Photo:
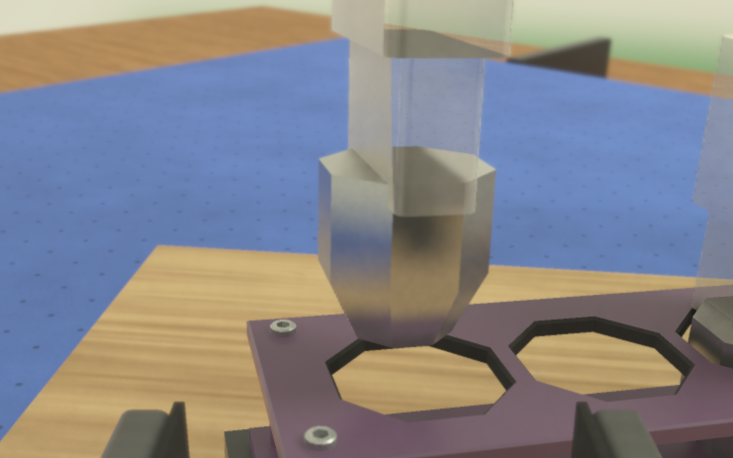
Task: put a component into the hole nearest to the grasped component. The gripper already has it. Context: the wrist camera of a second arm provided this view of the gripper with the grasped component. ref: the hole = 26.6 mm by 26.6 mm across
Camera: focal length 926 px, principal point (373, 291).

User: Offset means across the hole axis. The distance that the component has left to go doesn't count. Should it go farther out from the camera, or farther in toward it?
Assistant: Farther out from the camera, 2 mm.
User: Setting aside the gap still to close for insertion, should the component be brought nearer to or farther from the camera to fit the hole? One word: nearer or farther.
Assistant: farther
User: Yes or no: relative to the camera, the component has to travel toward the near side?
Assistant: No
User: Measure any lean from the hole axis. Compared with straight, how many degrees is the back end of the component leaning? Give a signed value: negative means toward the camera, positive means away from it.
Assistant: +3.4°
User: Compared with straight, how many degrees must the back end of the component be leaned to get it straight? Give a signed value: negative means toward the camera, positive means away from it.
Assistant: -3.4°
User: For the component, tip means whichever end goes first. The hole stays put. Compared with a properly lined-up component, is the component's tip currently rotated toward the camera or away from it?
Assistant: The tip is rotated 3.4° toward the camera.
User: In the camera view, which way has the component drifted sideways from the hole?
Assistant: To the left
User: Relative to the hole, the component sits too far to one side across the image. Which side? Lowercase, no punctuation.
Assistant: left
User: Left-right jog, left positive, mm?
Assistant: -3 mm
